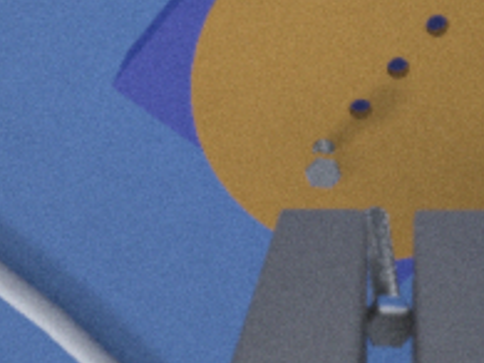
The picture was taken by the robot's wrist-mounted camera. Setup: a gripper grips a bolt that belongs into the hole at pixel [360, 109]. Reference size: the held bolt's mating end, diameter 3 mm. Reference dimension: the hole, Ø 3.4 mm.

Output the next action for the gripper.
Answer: Move the bolt 1 mm to the left and 4 mm away from the viewer. Then guide it straight in.
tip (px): [375, 216]
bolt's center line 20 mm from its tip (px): [388, 318]
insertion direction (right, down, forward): [-0.08, -0.41, 0.91]
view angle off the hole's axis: 24 degrees
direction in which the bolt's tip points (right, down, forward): [-0.11, -0.41, 0.91]
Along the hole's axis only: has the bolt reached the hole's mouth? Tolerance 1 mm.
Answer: no
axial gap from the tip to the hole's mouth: 40 mm
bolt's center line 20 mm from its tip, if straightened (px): [382, 319]
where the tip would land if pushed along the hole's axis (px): [366, 81]
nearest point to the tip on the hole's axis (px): [367, 251]
